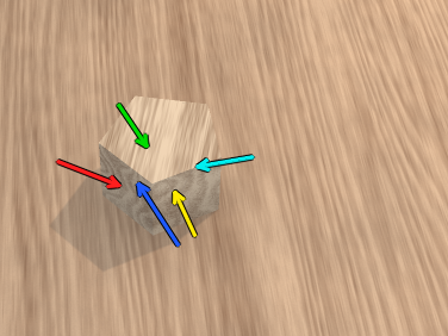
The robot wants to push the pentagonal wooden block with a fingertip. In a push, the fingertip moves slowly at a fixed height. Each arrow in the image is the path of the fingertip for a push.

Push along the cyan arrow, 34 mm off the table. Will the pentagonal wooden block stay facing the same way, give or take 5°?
No.
